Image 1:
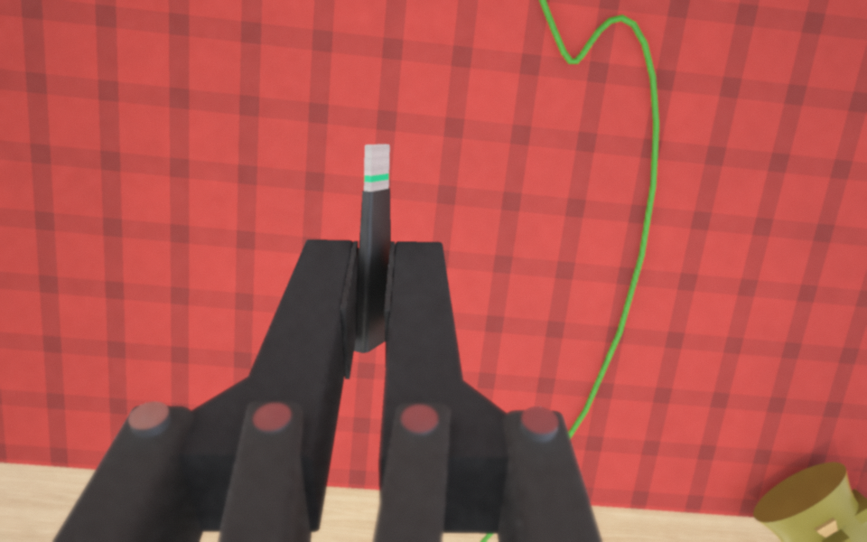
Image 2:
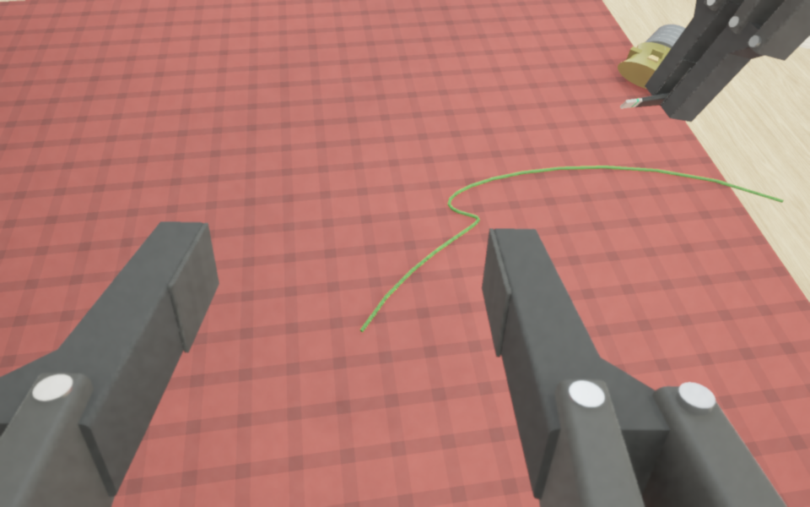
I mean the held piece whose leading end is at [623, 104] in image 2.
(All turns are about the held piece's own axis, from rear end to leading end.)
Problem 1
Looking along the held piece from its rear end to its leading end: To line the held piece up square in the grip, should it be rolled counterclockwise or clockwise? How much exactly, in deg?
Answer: 26° clockwise
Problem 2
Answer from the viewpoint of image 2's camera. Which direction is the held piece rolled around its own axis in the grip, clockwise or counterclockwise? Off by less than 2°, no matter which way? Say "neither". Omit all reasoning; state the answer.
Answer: Clockwise
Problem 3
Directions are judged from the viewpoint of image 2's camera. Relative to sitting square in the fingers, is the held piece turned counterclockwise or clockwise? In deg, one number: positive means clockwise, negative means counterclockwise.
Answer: 26
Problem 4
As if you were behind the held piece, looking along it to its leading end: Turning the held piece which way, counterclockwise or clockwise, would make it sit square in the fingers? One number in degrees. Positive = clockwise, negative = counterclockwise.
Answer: 26
